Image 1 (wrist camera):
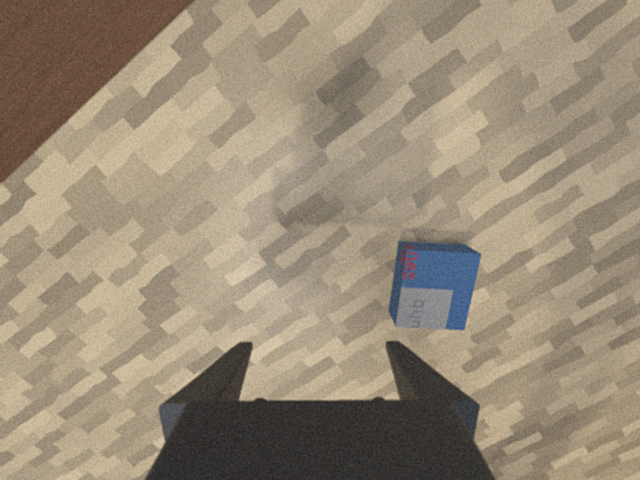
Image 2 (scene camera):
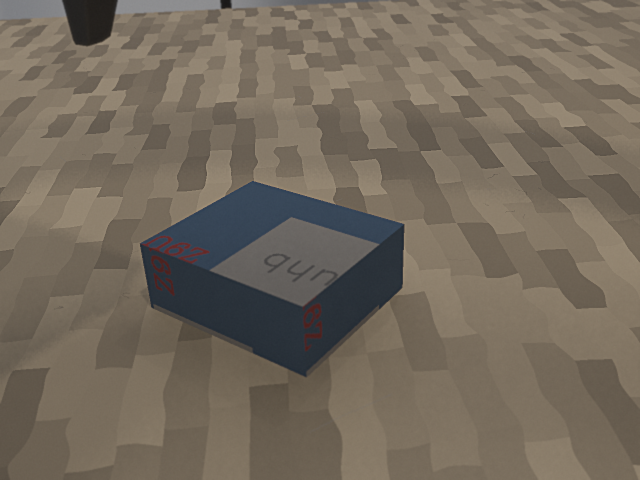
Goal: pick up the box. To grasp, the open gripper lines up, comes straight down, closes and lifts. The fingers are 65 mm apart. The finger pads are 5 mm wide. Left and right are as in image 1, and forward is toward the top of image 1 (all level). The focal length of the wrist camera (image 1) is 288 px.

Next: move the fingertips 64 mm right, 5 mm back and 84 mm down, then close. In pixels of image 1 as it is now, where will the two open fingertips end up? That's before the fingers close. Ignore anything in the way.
(360, 282) and (444, 282)

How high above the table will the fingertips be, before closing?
8 mm

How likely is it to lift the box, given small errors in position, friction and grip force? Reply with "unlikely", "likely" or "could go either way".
unlikely

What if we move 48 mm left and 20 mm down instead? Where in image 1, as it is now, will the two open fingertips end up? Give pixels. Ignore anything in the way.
(173, 323) and (291, 322)

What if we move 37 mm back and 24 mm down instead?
(265, 372) and (372, 372)

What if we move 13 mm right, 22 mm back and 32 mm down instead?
(287, 343) and (392, 343)

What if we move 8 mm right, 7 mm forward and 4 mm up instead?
(266, 336) and (404, 336)

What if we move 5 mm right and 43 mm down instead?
(275, 302) and (378, 302)

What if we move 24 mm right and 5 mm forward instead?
(301, 335) and (435, 334)

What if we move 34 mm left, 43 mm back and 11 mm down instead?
(200, 399) and (315, 398)
